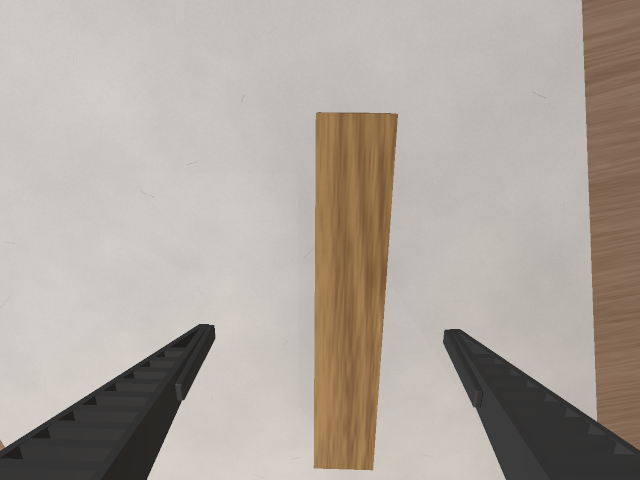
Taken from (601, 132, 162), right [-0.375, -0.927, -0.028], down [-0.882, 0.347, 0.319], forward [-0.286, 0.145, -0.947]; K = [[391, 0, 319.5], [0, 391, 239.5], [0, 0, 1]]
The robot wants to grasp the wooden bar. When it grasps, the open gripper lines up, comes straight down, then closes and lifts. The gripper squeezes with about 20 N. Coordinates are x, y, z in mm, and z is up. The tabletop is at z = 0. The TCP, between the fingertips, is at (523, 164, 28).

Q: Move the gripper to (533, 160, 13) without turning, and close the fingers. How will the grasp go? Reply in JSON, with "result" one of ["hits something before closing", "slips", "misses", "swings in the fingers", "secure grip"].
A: {"result": "secure grip"}
